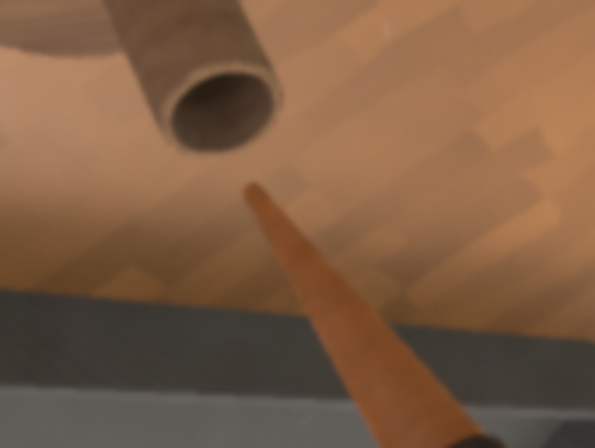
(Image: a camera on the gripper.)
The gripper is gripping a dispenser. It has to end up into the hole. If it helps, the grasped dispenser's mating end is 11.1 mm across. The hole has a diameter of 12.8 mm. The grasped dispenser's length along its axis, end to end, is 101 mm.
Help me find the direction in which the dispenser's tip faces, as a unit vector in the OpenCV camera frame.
[-0.56, -0.78, 0.27]

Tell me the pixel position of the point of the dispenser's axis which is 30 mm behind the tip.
(390, 386)

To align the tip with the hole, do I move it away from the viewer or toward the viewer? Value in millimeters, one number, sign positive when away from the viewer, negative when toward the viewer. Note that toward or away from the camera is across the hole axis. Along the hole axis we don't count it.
-1

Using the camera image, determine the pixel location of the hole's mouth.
(222, 113)

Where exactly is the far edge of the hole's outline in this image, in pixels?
(238, 146)

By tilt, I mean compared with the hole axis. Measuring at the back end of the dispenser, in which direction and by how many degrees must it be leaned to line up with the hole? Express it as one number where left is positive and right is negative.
+9.1°

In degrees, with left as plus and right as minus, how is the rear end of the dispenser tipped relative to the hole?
-9.1°

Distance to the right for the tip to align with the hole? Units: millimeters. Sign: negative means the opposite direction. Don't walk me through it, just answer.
1

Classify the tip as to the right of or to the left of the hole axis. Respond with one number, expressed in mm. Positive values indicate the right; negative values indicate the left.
-1

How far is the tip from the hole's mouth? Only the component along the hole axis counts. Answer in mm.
11 mm

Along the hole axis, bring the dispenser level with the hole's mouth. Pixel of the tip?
(218, 120)

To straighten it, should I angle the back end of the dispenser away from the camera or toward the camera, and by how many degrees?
Toward the camera, 9.3 degrees

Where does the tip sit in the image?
(250, 188)

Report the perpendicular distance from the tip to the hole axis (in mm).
1 mm
